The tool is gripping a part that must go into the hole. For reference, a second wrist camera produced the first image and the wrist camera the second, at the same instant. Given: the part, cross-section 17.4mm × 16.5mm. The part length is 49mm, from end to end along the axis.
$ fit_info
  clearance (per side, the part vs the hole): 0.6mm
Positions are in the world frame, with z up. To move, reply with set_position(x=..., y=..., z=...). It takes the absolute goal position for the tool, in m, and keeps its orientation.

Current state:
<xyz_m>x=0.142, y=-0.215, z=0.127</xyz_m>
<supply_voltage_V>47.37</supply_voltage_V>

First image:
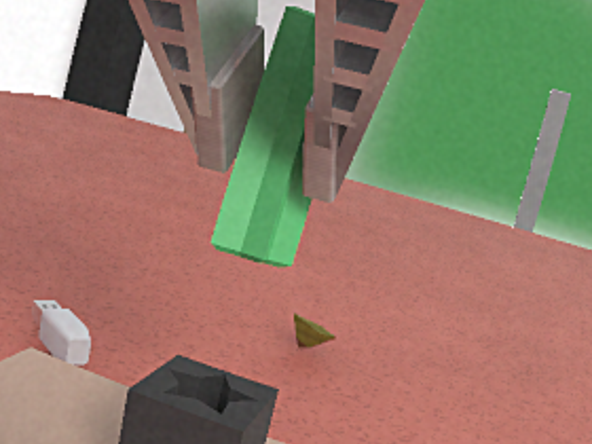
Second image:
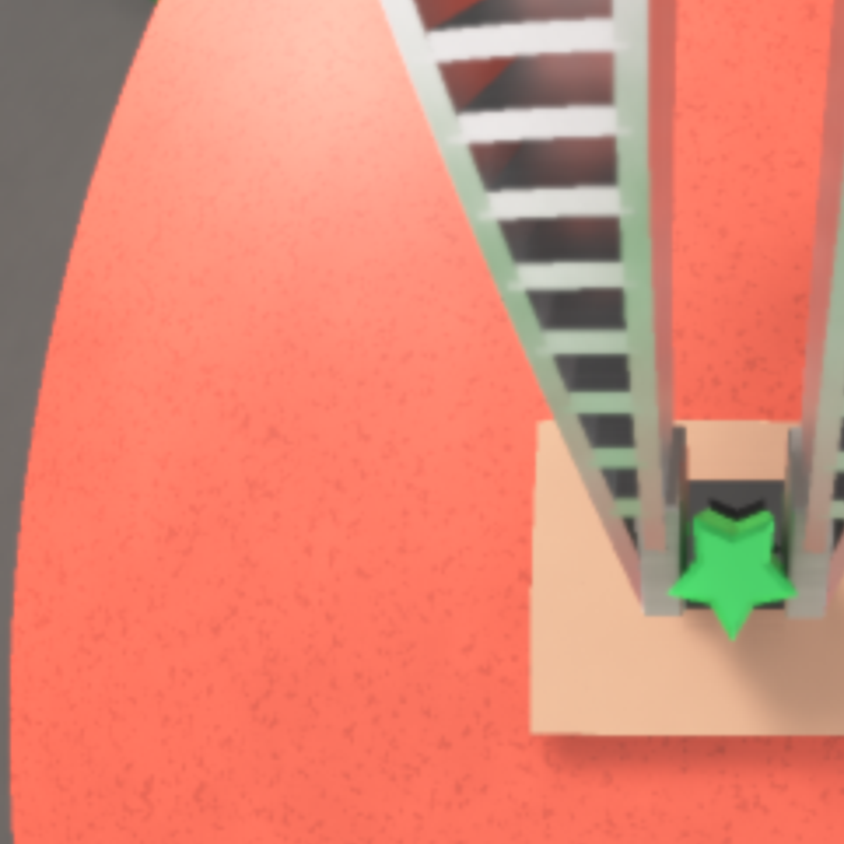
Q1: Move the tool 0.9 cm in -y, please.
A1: set_position(x=0.142, y=-0.224, z=0.127)
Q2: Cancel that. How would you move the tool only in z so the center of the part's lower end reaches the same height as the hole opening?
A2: set_position(x=0.142, y=-0.215, z=0.101)
